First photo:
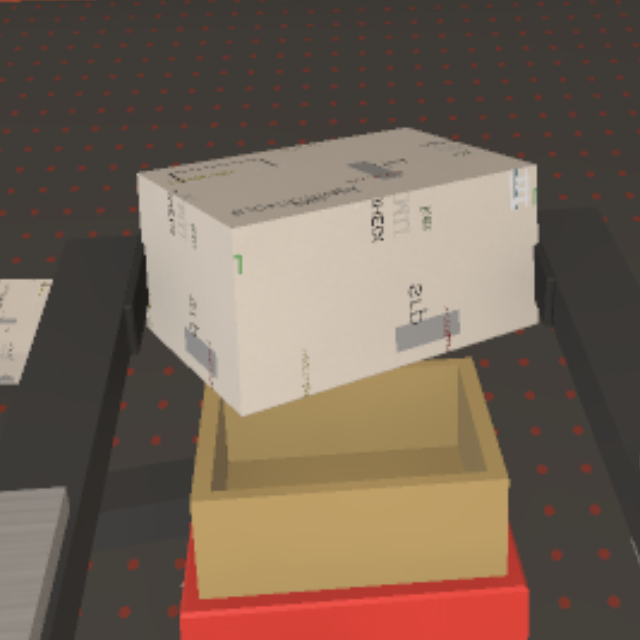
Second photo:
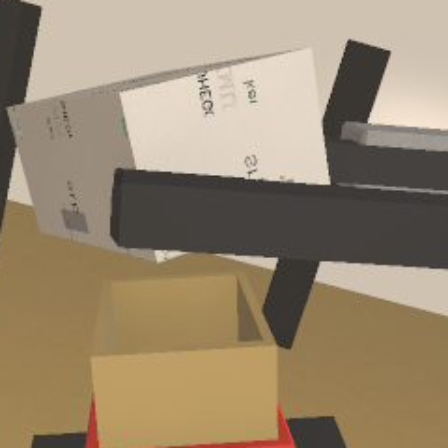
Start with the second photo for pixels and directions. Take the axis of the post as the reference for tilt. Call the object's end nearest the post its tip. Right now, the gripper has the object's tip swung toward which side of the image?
Right
